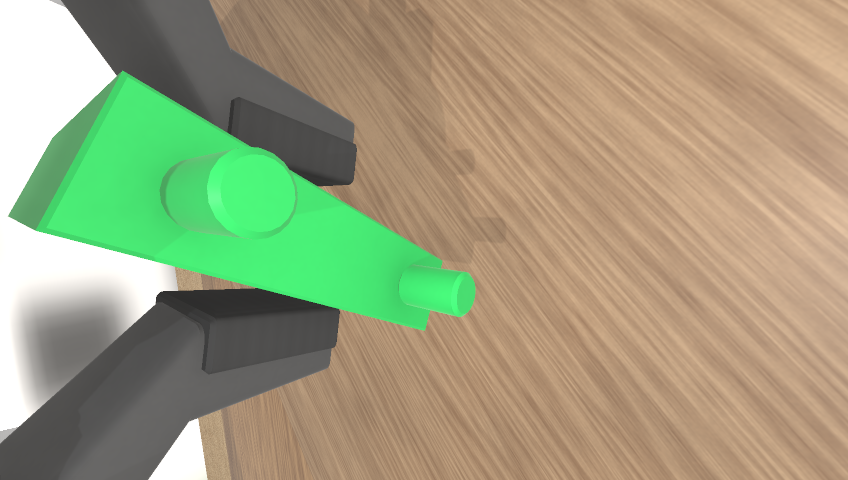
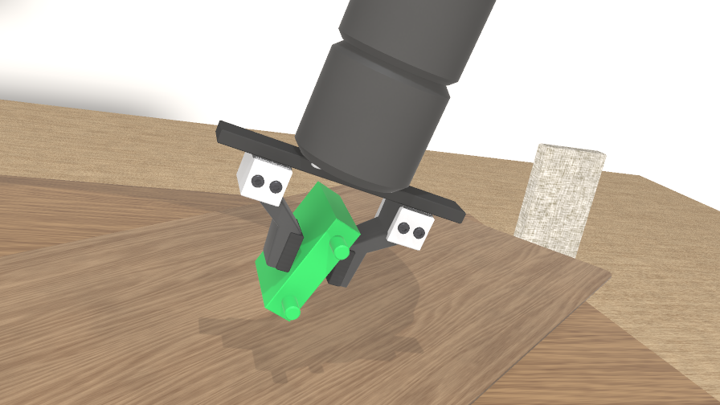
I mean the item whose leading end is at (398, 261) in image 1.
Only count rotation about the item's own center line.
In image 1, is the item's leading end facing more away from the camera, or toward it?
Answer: Toward
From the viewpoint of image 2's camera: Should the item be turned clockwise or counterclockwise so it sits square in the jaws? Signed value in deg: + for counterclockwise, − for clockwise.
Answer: 15.4
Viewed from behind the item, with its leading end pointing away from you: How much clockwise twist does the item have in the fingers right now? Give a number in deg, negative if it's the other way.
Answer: -15.4
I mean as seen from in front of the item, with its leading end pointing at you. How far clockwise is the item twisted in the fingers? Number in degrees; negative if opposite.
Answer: 15.4
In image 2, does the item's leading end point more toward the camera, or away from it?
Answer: Toward
